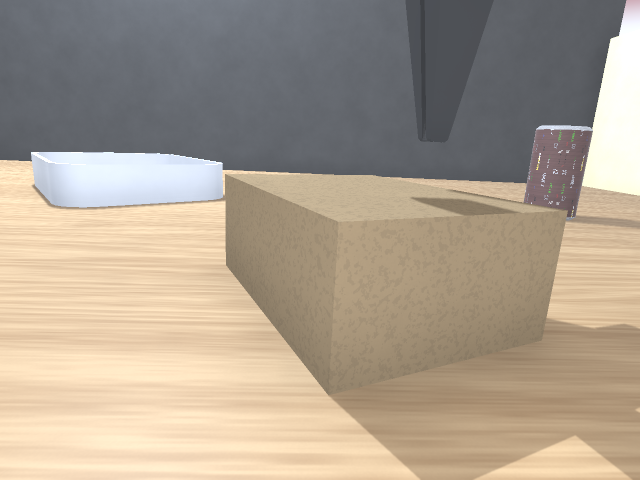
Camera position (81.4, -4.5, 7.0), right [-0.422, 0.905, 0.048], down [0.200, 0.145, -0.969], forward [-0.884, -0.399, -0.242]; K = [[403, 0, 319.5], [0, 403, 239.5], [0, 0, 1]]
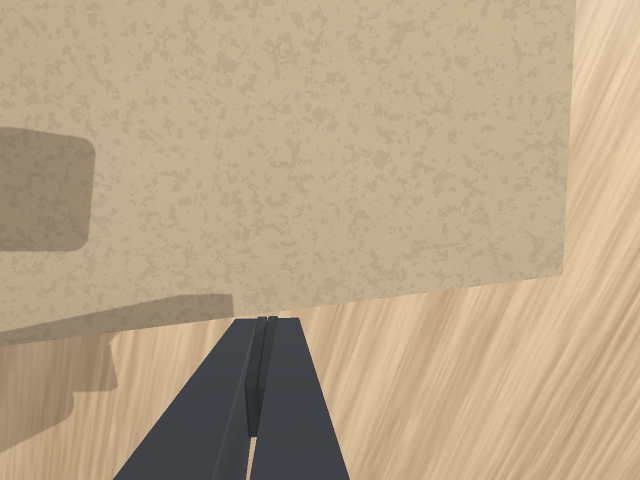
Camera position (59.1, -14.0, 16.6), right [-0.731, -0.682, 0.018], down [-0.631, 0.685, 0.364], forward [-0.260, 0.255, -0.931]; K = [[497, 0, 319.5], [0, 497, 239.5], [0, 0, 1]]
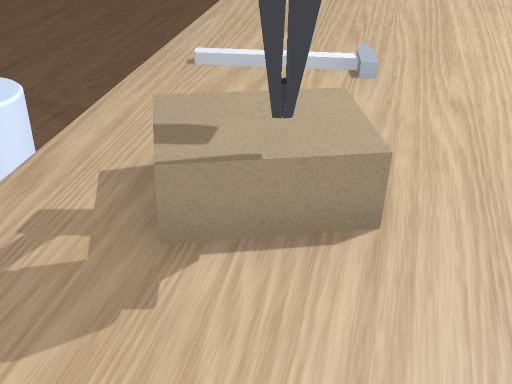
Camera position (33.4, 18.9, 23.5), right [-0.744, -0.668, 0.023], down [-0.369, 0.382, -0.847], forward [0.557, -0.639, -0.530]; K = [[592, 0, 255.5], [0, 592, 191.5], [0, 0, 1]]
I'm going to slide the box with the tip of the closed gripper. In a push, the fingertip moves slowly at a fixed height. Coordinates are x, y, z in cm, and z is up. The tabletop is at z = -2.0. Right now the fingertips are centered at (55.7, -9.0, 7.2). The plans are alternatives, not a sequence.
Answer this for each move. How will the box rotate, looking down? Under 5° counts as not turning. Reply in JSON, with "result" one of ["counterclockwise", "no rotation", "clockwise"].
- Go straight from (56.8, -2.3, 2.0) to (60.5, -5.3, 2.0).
{"result": "clockwise"}
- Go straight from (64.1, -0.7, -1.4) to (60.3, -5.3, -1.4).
{"result": "counterclockwise"}
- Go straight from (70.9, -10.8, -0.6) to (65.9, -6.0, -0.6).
{"result": "counterclockwise"}
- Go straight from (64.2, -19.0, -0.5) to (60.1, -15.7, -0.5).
{"result": "clockwise"}
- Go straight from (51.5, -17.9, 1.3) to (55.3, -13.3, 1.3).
{"result": "clockwise"}
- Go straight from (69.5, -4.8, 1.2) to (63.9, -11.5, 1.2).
{"result": "clockwise"}
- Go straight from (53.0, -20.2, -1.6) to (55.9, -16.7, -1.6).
{"result": "no rotation"}
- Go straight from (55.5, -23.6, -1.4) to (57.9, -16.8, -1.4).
{"result": "no rotation"}
